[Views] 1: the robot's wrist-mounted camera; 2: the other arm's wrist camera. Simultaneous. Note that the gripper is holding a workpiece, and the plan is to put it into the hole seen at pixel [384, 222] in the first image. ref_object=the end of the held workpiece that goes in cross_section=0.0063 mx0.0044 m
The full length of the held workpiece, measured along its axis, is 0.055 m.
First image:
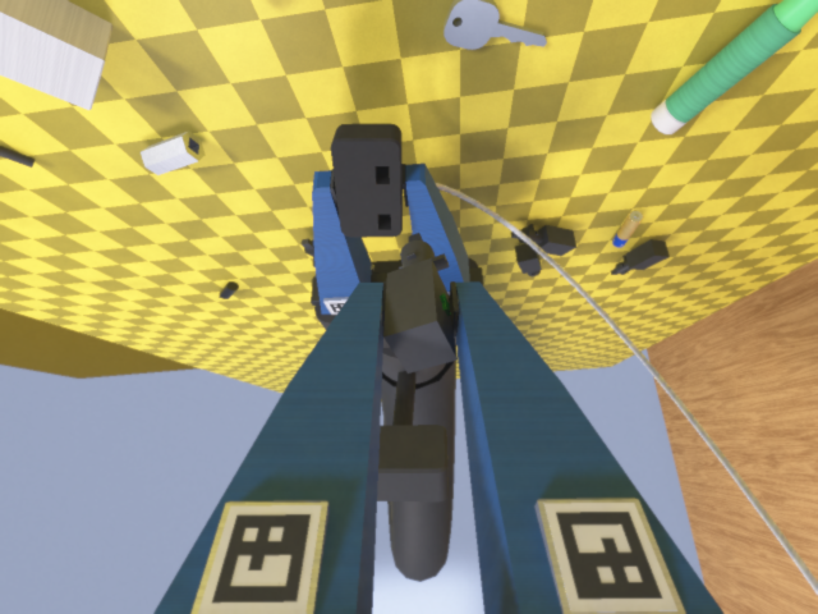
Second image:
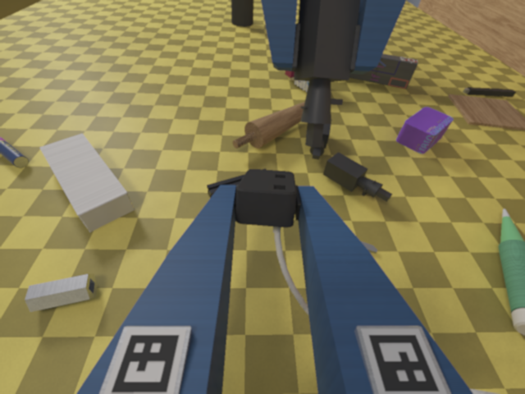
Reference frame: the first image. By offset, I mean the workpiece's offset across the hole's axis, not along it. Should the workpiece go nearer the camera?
No

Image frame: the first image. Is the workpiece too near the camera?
Yes

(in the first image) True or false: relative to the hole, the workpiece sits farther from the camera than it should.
False

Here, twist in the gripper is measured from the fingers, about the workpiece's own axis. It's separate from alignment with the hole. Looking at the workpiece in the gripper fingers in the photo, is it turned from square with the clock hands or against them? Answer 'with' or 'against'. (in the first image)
against

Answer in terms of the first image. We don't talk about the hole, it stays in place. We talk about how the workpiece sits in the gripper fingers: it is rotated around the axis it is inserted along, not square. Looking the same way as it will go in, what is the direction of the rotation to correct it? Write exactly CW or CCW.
CW

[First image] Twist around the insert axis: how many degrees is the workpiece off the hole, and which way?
23°, counterclockwise

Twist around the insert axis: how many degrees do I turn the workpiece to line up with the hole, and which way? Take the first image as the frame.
23°, clockwise

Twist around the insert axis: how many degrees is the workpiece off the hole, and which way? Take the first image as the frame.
23°, counterclockwise

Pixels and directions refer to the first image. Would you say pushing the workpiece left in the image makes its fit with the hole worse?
No

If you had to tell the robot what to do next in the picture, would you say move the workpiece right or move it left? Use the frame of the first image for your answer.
I'd say move it left.
